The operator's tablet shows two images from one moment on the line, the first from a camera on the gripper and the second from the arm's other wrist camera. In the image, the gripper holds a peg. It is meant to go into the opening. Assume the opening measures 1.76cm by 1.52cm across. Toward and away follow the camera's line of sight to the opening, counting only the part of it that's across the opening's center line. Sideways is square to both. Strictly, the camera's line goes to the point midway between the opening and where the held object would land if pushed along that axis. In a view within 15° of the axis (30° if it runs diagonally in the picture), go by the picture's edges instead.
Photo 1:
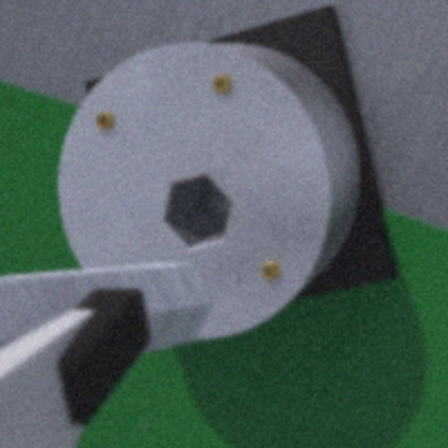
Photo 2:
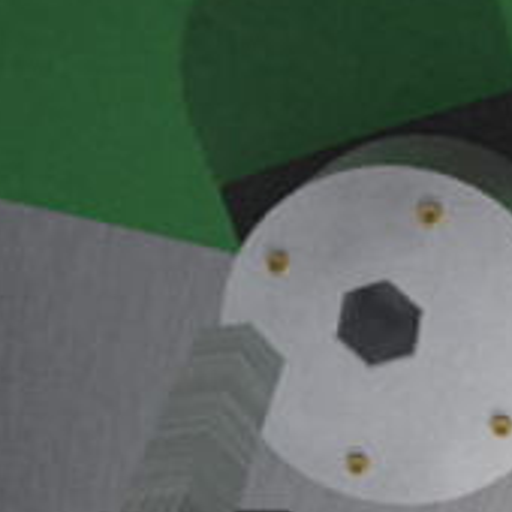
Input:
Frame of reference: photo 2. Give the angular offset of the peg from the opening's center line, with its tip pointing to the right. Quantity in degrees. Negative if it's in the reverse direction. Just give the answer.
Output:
-5
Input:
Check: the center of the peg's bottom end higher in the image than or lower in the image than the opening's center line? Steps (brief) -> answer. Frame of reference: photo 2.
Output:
Tip at (235, 363), opening at (377, 324)
Gap along the axis ≈ 41.7 mm
Pushed straight in, it lands at (309, 279)
Its miss has a component of 50.7 px toward the top of the picture
Scale that way ≈ 5.13 px/mm
Offset = 50.7 / 5.13 = 9.9 mm
=> Higher
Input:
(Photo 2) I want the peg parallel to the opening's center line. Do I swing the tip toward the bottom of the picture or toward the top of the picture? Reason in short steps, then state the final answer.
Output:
Tip at (235, 363)
30 mm back along its center line: (189, 487)
If it were straight, that would be at (162, 452)
The difference has a component of 38.8 px toward the bottom of the picture
At about 7.1 px/mm, that's 38.8 / 7.1 = 5.5 mm
Its rear end leans asin(5.5 / 30) = 11° that way, so its tip points toward the top of the picture
=> Down
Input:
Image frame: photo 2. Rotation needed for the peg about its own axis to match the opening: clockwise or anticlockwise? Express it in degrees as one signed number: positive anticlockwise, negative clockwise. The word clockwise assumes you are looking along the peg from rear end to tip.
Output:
13
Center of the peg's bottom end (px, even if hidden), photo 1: (177, 301)
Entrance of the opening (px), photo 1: (196, 212)
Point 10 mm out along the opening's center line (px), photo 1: (179, 219)
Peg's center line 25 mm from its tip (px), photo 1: (106, 313)
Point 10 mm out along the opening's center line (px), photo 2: (365, 343)
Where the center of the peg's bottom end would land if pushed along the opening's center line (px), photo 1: (247, 254)
